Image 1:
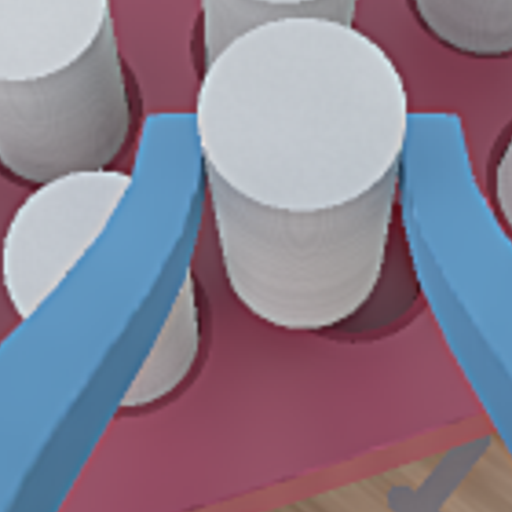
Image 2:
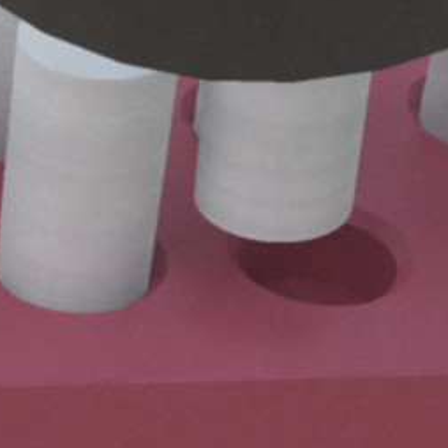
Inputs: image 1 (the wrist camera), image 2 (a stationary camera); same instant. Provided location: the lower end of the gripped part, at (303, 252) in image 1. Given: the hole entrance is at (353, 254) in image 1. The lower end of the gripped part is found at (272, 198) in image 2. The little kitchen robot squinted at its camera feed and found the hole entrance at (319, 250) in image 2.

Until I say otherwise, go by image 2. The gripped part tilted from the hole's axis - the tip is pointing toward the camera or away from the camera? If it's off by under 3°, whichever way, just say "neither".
neither
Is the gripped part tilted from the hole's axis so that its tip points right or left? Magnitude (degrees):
right, 3°
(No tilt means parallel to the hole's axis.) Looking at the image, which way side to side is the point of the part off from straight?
Right
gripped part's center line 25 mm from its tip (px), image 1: (302, 192)
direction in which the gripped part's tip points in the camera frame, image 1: [0.00, 0.44, 0.90]
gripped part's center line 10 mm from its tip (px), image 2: (279, 138)
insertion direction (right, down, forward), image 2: [0.01, 0.77, 0.64]
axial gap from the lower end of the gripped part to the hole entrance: 9.1 mm
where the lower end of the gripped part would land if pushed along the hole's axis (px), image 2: (263, 250)
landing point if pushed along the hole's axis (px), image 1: (300, 269)
